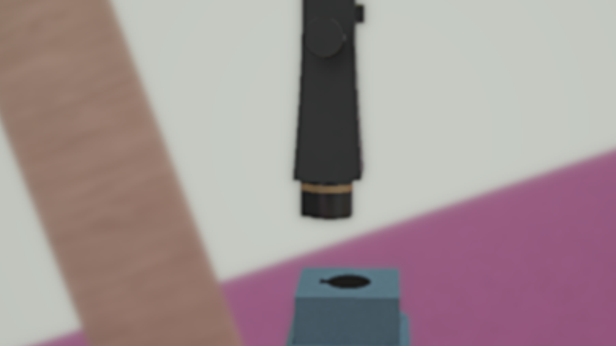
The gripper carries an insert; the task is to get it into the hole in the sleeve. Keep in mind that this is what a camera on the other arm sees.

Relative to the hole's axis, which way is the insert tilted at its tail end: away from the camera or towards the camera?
away
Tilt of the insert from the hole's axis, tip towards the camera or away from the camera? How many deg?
7° towards
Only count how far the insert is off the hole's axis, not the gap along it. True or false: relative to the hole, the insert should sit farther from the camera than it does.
True
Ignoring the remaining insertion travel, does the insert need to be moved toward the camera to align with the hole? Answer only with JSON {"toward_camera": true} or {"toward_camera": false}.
{"toward_camera": false}
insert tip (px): (330, 217)
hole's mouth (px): (348, 281)
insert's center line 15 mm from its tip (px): (330, 98)
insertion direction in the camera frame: [0.00, 0.98, 0.19]
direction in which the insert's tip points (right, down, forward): [0.00, 1.00, 0.07]
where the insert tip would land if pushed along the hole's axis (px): (330, 298)
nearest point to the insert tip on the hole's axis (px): (348, 204)
